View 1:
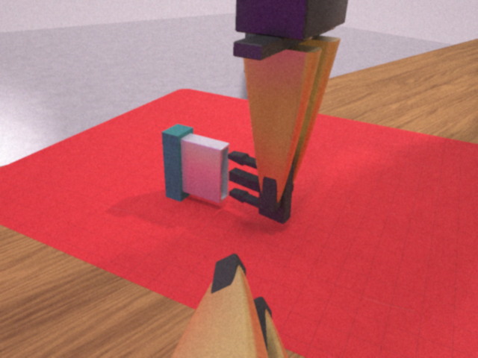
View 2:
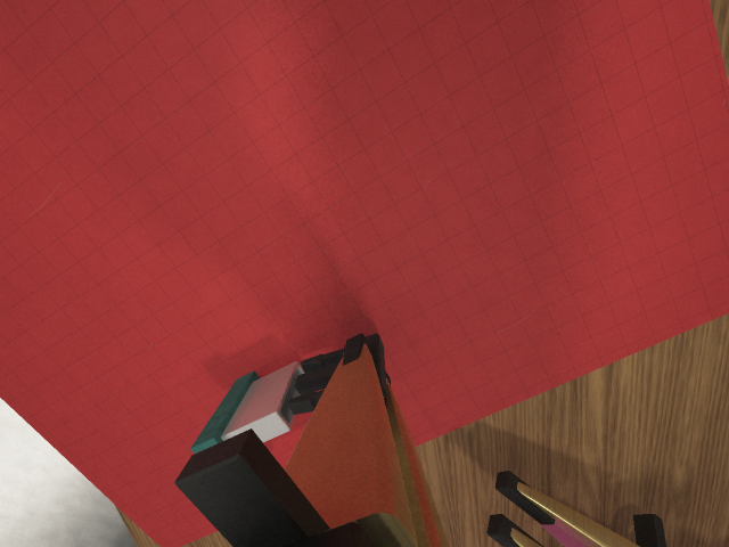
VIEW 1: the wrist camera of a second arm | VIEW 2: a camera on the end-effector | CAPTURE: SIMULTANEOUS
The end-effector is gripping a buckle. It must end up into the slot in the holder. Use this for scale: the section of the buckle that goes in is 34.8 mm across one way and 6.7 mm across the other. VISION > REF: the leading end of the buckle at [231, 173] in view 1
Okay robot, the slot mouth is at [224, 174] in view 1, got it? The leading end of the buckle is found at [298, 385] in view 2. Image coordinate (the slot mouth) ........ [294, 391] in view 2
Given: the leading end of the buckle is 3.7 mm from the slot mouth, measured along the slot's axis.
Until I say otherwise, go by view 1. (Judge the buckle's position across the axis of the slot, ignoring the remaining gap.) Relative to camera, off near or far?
Far
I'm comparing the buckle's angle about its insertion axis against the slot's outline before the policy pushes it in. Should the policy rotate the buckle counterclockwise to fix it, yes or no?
No.
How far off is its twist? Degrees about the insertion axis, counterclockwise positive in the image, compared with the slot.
+3.4
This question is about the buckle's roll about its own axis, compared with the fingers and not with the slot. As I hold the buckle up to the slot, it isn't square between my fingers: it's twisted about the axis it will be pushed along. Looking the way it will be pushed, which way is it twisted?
Counterclockwise
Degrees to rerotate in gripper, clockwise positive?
+3.4°
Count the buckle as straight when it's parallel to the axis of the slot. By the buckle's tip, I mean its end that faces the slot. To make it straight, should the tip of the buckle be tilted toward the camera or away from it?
The tip should be tilted 8.1° toward the camera.
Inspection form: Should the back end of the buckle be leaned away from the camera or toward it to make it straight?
The back end should be leaned 8.1° away from the camera.
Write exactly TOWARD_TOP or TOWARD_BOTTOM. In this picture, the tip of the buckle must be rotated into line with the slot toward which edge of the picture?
TOWARD_BOTTOM
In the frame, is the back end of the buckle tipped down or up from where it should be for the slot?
down
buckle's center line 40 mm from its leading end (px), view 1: [284, 194]
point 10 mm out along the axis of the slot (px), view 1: [238, 178]
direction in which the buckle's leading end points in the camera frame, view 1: [-0.79, -0.32, 0.52]
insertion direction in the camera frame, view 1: [-0.88, -0.26, 0.40]
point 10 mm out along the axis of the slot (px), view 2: [311, 383]
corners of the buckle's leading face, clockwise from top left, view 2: [301, 360], [306, 370], [293, 415], [287, 404]
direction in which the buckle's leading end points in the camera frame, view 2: [-0.94, 0.31, 0.13]
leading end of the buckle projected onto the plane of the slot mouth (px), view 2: [291, 388]
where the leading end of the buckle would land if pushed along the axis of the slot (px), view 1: [226, 172]
